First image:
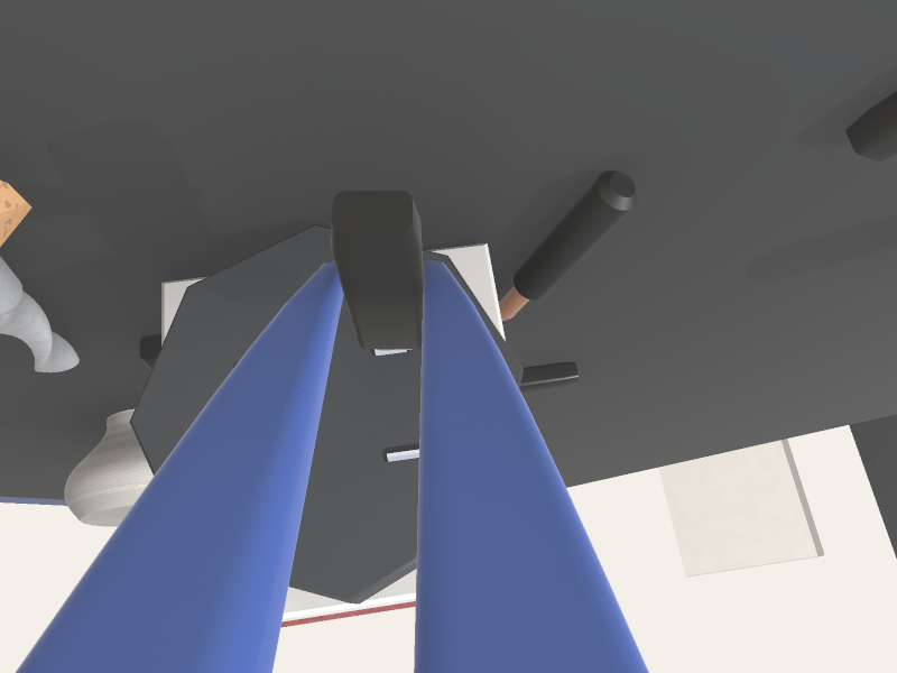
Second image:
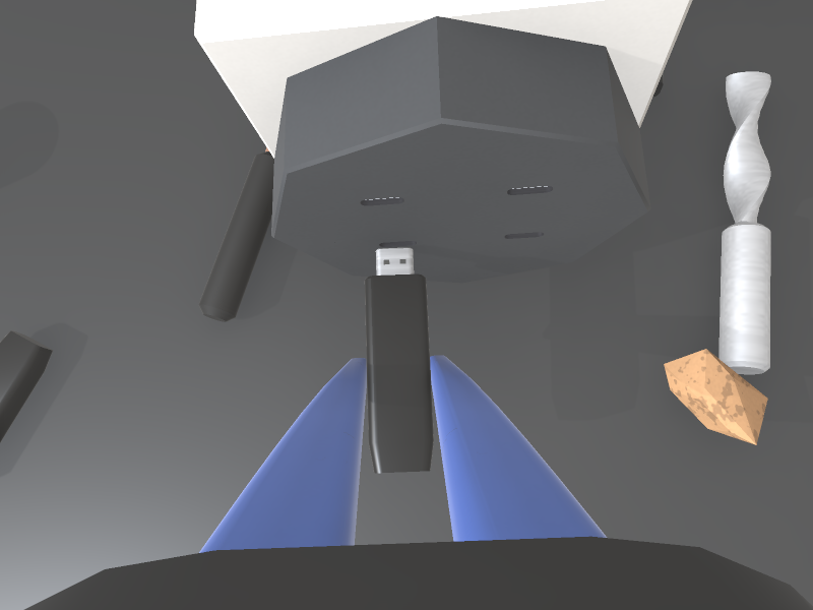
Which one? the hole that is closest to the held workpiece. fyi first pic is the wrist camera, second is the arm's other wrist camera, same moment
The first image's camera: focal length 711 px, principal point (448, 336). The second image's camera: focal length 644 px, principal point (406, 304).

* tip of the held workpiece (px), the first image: (394, 345)
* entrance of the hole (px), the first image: (390, 347)
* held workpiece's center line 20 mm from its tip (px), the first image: (387, 300)
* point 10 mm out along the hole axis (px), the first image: (387, 329)
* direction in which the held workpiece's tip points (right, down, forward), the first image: [0.00, 0.41, 0.91]
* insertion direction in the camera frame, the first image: [-0.02, 0.36, 0.93]
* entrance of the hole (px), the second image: (398, 244)
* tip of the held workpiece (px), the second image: (394, 249)
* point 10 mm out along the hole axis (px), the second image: (398, 286)
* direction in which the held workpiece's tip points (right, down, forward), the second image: [-0.04, -0.97, 0.23]
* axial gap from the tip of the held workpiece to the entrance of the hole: 1 mm
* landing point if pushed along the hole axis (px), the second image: (394, 244)
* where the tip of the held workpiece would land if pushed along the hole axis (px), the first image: (394, 347)
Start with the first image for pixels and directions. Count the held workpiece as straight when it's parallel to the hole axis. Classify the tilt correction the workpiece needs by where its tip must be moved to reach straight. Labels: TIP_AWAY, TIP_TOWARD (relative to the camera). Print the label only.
TIP_AWAY
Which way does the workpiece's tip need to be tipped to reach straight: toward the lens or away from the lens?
Away from the lens, by 3°.
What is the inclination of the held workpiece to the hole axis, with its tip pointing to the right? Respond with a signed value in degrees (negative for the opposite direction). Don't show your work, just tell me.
1
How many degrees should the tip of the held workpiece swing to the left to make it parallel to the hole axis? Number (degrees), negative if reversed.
1
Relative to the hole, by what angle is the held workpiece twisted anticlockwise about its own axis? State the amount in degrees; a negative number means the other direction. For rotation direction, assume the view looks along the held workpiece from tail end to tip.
-8
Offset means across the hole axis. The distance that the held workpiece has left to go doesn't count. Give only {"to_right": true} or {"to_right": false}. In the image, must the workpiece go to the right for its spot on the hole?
{"to_right": false}
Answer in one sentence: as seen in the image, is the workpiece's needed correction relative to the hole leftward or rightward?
Its needed correction is leftward.
